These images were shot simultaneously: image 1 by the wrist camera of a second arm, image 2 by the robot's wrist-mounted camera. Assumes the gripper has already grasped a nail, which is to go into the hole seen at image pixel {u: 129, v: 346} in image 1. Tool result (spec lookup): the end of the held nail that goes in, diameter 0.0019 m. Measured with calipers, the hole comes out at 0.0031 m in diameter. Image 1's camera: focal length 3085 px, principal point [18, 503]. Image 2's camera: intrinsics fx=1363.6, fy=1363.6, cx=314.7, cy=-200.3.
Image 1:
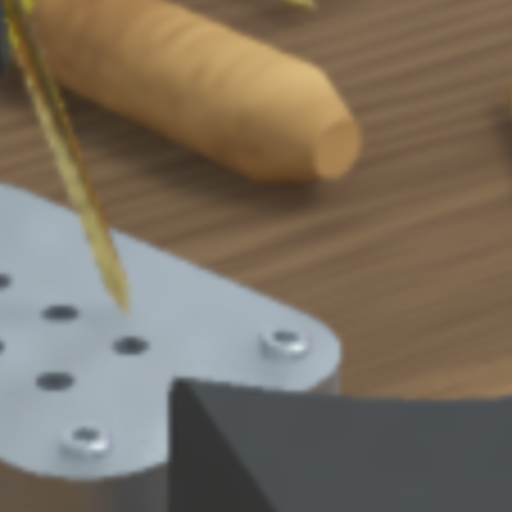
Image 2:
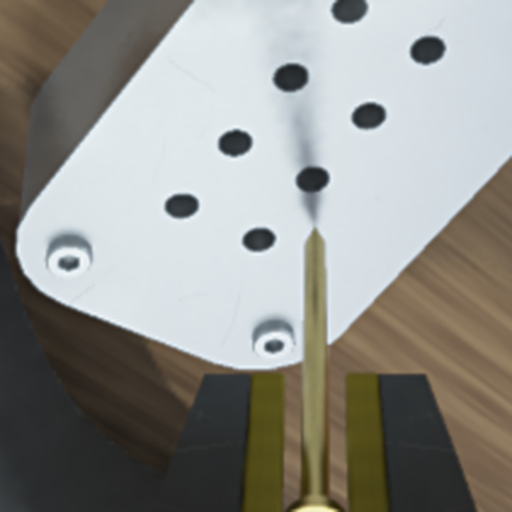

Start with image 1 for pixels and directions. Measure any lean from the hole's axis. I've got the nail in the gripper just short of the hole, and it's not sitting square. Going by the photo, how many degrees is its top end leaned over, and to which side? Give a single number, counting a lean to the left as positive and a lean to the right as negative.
16.8°
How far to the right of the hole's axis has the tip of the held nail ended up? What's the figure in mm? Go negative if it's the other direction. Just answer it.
-0.1
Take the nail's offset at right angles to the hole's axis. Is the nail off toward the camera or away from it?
away
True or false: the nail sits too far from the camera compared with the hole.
True
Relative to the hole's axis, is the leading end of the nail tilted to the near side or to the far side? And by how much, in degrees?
Far side, 3.7°
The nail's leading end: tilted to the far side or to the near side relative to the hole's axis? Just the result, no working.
Far side
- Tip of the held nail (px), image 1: [128, 314]
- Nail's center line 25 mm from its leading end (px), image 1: [28, 50]
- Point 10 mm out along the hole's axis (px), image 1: [128, 233]
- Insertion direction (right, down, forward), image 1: [0.03, 0.85, 0.52]
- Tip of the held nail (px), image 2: [315, 227]
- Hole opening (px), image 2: [259, 239]
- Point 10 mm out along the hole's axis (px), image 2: [268, 332]
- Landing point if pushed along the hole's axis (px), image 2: [315, 226]
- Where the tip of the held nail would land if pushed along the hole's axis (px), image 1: [128, 316]
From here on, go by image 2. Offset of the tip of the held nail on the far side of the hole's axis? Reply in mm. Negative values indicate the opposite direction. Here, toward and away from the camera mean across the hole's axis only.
-0.6
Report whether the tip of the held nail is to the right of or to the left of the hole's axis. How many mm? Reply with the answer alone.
Right, 5.0 mm
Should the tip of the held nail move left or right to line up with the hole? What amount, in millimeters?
Left, 5.0 mm
